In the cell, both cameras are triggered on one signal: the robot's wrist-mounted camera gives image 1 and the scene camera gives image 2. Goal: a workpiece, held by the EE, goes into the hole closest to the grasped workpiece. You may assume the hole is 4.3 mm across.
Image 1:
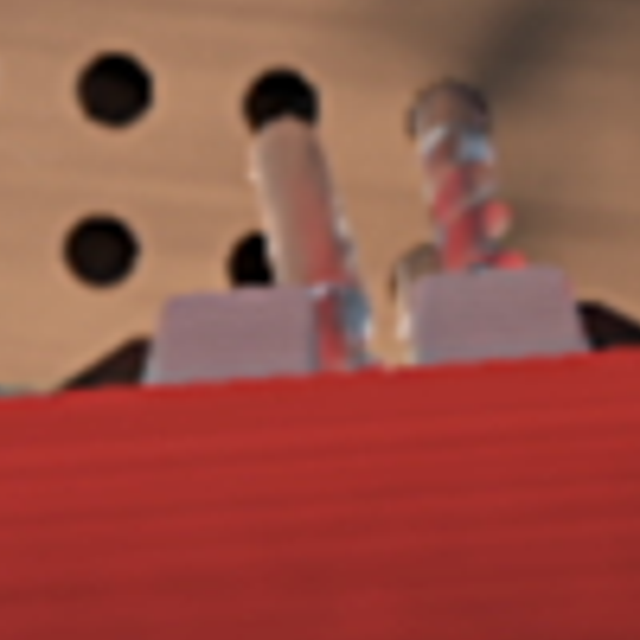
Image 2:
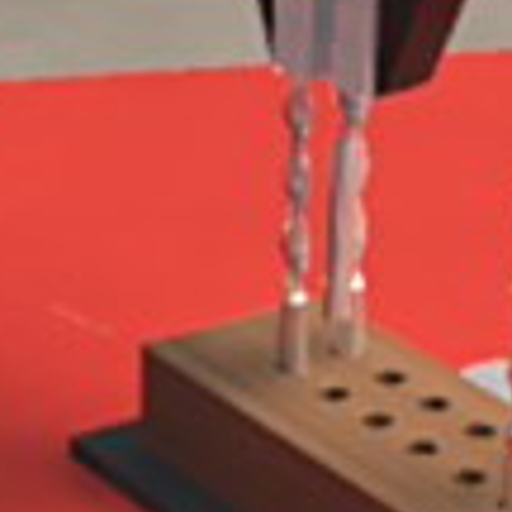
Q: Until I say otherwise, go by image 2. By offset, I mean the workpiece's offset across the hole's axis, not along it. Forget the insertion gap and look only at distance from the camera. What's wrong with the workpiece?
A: Too far from the camera.

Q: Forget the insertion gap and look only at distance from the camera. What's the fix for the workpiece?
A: Move it toward the camera.

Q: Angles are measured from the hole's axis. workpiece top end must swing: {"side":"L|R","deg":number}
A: {"side":"L","deg":2}

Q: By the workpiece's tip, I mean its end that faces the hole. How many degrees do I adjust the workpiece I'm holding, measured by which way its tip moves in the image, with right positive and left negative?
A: 2°

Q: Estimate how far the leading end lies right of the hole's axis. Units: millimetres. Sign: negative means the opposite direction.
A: +0.1

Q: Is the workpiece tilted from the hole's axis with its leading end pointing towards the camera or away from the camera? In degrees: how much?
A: towards, 9 deg

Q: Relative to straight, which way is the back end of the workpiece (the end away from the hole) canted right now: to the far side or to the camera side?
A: Far side
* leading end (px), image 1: (285, 151)
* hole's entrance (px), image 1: (281, 106)
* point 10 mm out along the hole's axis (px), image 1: (278, 140)
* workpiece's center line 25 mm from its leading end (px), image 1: (332, 334)
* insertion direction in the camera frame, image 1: [0.05, -0.21, 0.98]
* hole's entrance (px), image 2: (333, 393)
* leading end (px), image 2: (335, 319)
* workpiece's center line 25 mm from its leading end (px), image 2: (346, 132)
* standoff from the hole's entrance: 10.3 mm
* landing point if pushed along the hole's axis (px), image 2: (334, 391)
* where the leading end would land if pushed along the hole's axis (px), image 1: (288, 115)
